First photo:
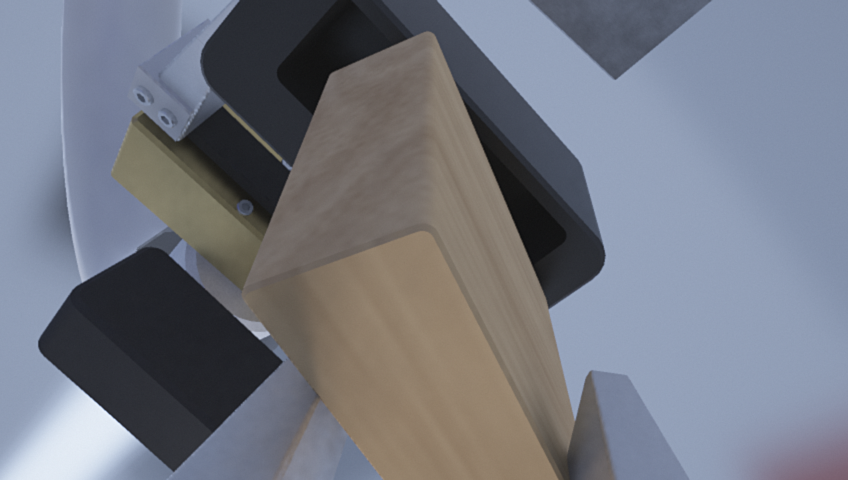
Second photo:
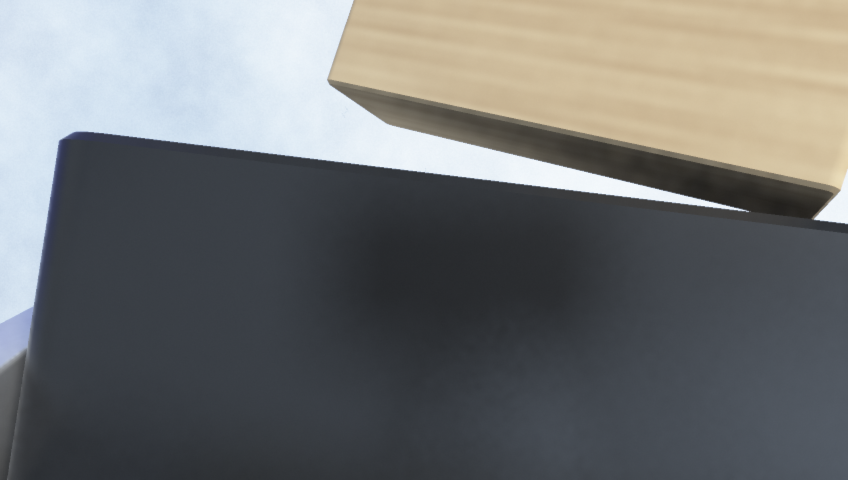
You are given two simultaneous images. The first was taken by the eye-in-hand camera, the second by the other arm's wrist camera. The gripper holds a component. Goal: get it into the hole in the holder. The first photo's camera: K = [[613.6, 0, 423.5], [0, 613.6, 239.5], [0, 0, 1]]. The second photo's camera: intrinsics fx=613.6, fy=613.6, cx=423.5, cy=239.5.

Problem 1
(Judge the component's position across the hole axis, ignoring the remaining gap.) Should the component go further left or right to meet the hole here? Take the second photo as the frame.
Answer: left
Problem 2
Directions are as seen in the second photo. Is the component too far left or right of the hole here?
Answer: right
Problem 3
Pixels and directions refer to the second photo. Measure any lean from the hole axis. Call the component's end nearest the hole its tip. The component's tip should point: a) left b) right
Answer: b
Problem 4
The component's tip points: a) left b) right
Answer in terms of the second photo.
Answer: a
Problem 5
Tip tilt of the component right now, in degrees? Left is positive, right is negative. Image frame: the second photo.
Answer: +11°
